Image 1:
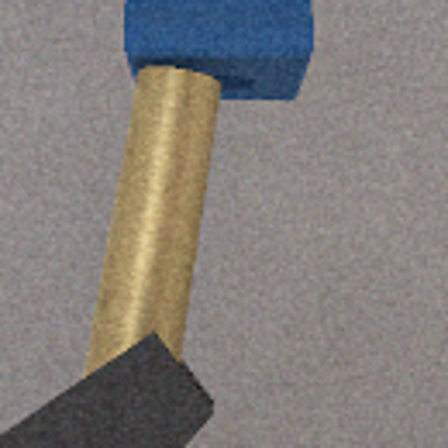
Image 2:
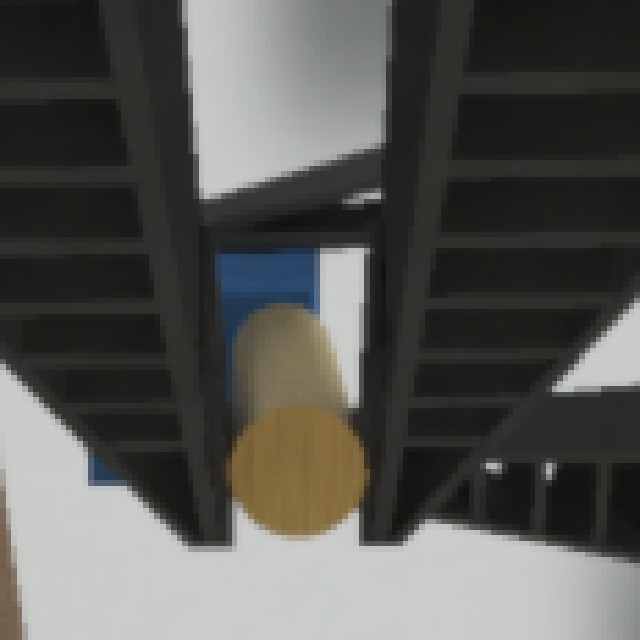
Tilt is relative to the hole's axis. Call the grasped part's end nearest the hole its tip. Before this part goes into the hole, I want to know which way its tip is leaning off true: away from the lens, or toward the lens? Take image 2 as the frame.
Away from the lens

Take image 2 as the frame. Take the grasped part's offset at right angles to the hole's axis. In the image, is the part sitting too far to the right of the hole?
Yes

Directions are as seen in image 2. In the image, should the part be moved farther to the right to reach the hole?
No

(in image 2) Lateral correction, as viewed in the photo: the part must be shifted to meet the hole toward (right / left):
Left

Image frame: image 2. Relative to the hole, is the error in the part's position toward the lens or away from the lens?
Toward the lens

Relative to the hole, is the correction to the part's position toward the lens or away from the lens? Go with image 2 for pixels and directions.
Away from the lens
